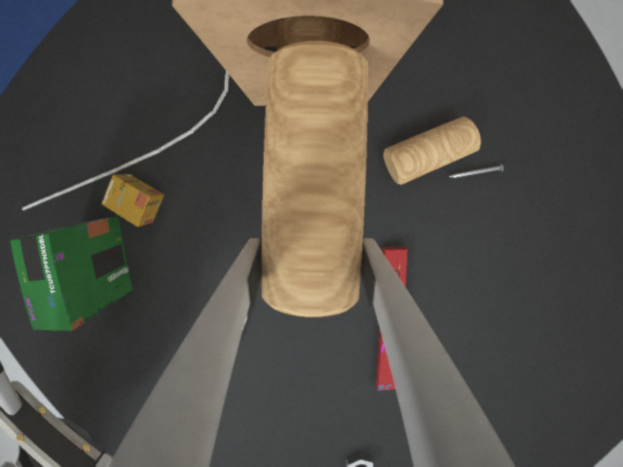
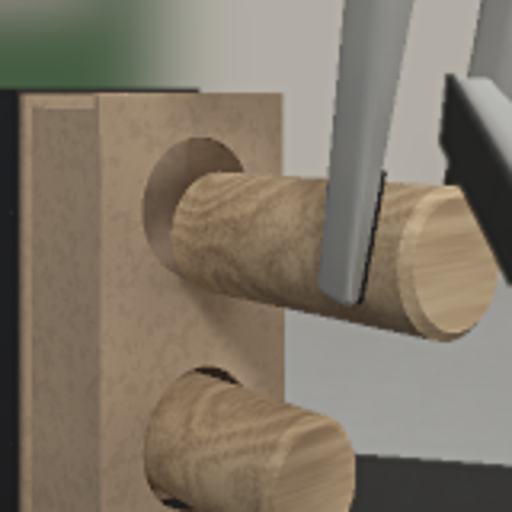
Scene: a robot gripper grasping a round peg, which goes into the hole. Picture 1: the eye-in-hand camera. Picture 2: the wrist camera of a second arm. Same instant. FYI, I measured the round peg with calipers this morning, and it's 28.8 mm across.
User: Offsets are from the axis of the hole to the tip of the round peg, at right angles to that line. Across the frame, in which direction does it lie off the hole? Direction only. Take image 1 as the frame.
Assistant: right
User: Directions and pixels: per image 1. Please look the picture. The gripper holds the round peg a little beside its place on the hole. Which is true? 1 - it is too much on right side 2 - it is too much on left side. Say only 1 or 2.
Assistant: 1
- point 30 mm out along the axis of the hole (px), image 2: (285,218)
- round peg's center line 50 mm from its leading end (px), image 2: (368,252)
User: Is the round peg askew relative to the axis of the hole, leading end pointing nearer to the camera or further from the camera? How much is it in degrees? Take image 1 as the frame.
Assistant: further, 1 degree
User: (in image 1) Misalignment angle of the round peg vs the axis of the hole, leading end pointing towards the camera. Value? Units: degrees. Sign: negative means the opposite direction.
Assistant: -1
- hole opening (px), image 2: (198,206)
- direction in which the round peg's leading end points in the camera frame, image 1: [0.03, -0.99, -0.14]
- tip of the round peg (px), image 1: (318,57)
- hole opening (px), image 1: (308,42)
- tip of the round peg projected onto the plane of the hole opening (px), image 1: (318,49)
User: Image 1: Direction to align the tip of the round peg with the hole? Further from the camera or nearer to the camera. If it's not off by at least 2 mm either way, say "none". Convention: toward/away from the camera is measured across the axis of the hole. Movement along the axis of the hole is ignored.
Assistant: nearer
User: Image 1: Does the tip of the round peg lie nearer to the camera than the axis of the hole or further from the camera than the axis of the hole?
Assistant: further
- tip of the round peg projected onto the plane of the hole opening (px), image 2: (207,230)
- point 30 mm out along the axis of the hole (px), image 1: (308,146)
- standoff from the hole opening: 3 mm
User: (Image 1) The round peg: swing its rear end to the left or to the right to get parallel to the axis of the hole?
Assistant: right
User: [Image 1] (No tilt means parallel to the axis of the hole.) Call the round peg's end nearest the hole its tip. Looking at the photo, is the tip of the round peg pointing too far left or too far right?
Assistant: It's pointing too far right.
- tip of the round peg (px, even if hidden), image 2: (214,231)
